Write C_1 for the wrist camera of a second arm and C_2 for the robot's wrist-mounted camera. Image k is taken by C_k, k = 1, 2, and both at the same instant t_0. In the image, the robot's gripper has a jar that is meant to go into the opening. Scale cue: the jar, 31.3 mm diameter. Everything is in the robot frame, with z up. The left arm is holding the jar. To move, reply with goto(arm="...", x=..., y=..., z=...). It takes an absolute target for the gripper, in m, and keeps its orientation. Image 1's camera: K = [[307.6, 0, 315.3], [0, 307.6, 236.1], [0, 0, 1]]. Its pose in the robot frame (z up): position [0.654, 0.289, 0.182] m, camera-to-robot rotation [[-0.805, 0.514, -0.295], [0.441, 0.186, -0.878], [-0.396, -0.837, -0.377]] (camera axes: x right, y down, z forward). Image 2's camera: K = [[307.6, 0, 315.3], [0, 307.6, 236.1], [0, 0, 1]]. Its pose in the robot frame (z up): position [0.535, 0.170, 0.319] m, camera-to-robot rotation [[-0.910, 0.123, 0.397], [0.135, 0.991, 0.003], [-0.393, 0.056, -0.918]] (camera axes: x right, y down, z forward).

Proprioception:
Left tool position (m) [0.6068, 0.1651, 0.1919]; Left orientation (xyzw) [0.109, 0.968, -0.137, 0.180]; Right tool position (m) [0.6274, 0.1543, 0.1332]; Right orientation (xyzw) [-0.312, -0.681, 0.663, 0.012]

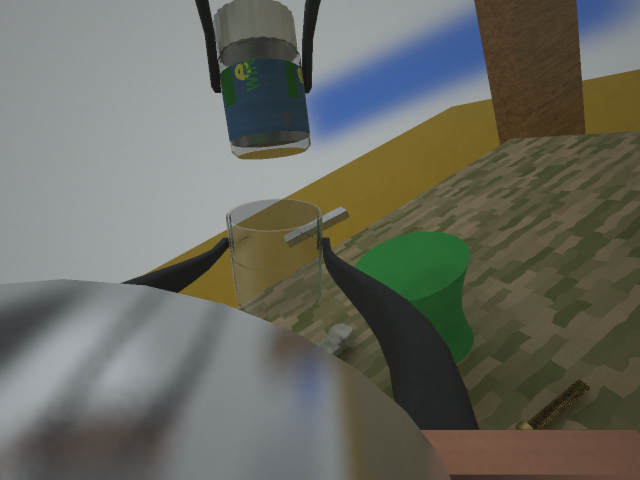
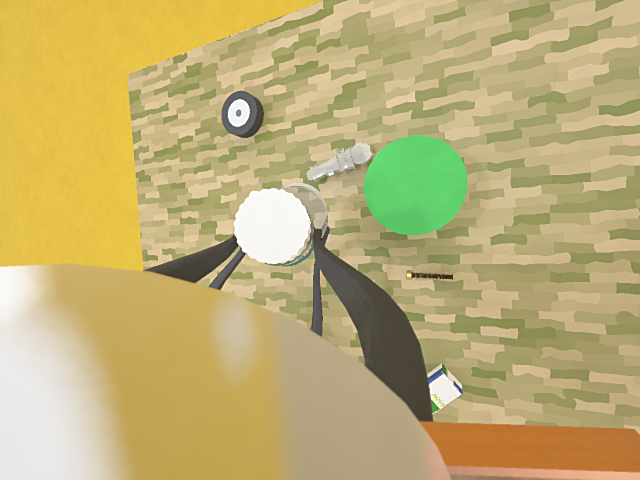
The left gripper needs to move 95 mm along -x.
goto(arm="left", x=0.5118, y=0.1651, z=0.1919)
